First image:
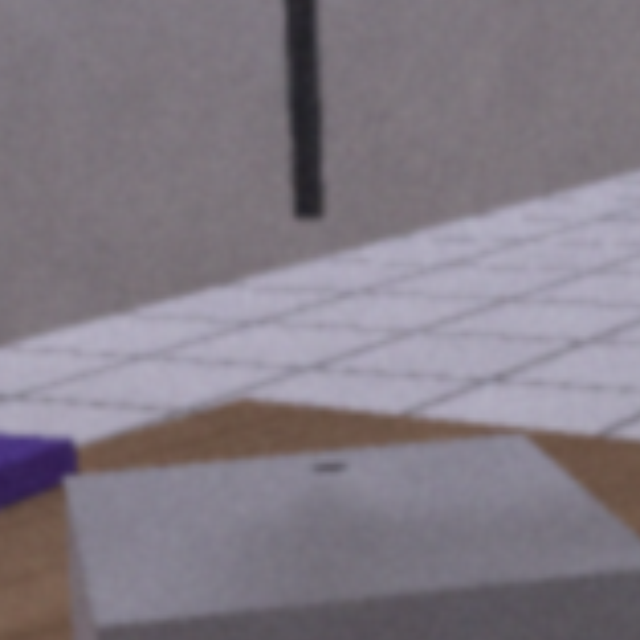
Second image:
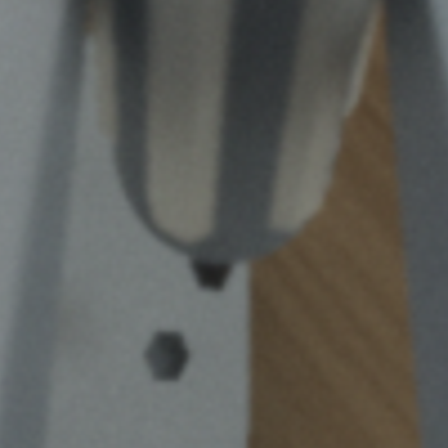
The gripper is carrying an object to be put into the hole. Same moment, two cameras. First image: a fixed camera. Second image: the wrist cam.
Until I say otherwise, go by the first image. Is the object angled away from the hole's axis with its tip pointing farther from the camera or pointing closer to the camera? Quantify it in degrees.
2 deg closer
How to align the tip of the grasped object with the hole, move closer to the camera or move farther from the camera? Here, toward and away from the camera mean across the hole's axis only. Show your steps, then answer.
The first image: tip at (308, 218), hole at (330, 467)
The second image: tip at (212, 268), hole at (167, 355)
Let g be the gap along the axis, d the offset away from the first image's camera, and s the offset to the right in the first image
s ≈ -0.9 mm
In the first image it looks 27.8 mm out along the axis: 0.97 g + 0.22 d = 27.8
In the second image it looks 4.5 mm across the axis (right is positive): 0.96 d - 0.3 s = 4.5
Solving: g = 27.7 mm, d = 4.4 mm
Answer: closer
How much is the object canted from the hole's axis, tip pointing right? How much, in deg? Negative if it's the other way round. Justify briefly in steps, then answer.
Tip at (308, 218)
20 mm back along its center line: (302, 41)
If it were straight, that would be at (299, 41)
The difference has a component of 2.6 px right
At about 8.83 px/mm, that's 2.6 / 8.83 = 0.3 mm
Its top leans asin(0.3 / 20) = 1° that way, so its tip points left
Answer: -1
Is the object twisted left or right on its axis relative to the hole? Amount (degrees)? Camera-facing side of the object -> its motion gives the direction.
Unclear from this view: somewhere between 25 deg left and 3 deg right. I'd look again from closer, or from another side.
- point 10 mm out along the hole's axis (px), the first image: (325, 378)
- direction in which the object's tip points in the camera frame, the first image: [0.04, 1.00, 0.01]
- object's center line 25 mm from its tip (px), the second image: (220, 177)
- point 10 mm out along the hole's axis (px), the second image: (164, 326)
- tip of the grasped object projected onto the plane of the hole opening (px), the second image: (213, 353)
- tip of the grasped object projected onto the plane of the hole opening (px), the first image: (321, 459)
